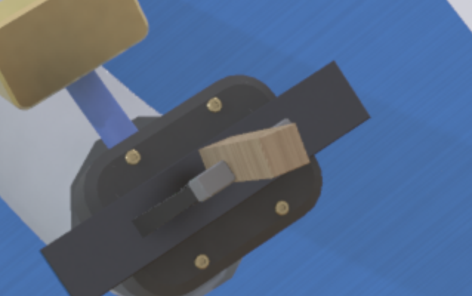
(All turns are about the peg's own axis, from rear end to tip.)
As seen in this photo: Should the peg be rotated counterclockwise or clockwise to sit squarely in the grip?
Counterclockwise
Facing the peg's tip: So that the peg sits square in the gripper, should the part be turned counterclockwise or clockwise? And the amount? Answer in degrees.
Counterclockwise, 11°
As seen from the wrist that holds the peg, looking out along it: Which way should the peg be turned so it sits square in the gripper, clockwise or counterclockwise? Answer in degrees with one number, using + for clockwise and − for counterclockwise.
11
